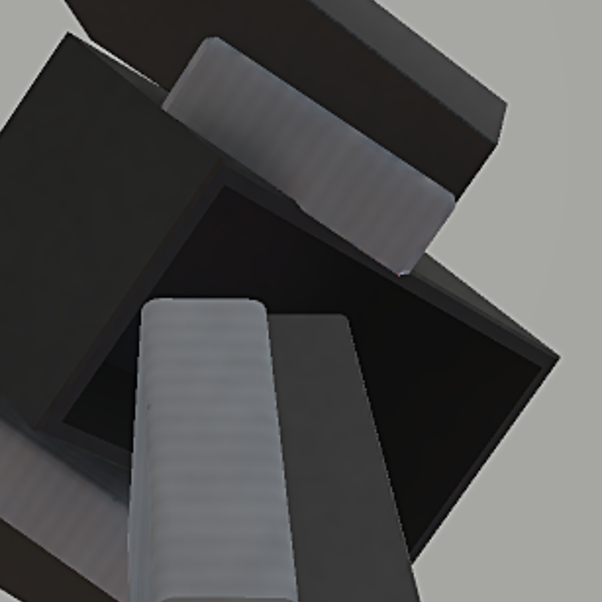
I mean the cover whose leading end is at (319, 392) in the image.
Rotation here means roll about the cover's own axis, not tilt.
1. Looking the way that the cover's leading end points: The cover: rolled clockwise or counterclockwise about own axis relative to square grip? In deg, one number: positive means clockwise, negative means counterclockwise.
-7

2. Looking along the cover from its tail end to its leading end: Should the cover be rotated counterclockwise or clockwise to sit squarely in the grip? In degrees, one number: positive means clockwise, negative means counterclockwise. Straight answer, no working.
7

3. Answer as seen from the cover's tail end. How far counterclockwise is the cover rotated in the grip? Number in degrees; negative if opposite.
7
